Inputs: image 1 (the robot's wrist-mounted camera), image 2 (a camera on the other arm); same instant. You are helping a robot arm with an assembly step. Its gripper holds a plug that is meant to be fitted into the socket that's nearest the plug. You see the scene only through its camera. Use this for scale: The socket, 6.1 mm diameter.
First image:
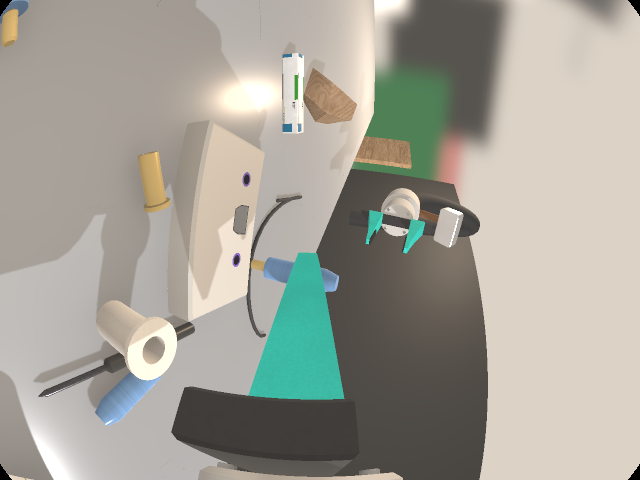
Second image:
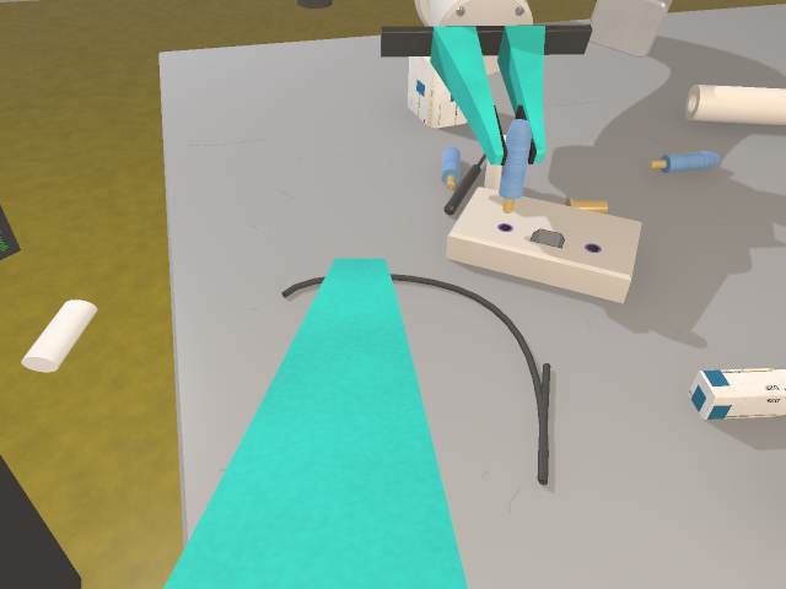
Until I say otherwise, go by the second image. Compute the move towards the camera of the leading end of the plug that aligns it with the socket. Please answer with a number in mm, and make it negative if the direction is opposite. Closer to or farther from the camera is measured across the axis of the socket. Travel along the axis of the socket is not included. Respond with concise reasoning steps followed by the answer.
The second image: tip at (507, 211), socket at (505, 227)
The first image: tip at (252, 263), socket at (236, 259)
Let g be the gap along the axis, d the offset away from the second image's camera, and s the offset to the right in the second image
s ≈ -0.2 mm
In the second image it looks 8.7 mm out along the axis: 0.84 g + 0.54 d = 8.7
In the first image it looks 9.3 mm out along the axis: 0.85 g - 0.49 d - 0.21 s = 9.3
Solving: g = 10.6 mm, d = -0.4 mm
So: -0.4
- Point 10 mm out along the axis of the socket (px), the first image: (250, 263)
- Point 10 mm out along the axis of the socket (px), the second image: (507, 212)
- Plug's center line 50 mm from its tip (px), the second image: (521, 122)
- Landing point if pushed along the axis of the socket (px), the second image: (504, 228)
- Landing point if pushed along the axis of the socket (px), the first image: (237, 259)
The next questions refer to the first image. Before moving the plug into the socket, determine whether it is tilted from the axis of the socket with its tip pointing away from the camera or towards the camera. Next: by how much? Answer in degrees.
Away, 1°
